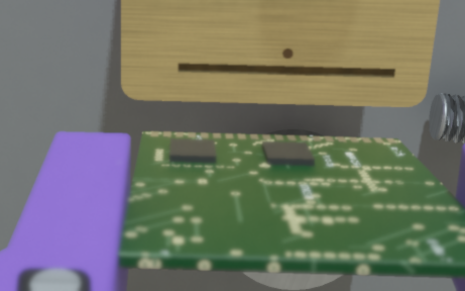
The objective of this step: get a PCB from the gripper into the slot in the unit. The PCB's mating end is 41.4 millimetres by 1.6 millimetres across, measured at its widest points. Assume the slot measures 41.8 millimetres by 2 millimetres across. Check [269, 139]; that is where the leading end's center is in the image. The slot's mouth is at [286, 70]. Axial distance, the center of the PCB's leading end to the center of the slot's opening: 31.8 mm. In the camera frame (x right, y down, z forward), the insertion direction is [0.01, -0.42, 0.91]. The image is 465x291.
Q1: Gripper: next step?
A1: Tilt the PCB's back end 4° left and 21° away from the camera, pivoting on its leading end. Shift the PCB 5 mm right and 6 mm away from the camera. Then guide it straight in.
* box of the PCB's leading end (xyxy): [143, 130, 396, 147]
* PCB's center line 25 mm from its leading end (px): [284, 177]
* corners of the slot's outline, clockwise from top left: [178, 63], [395, 68], [394, 77], [177, 72]
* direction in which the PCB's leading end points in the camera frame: [0.01, -0.06, 1.00]
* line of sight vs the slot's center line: 30°
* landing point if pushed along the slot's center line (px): [258, 46]
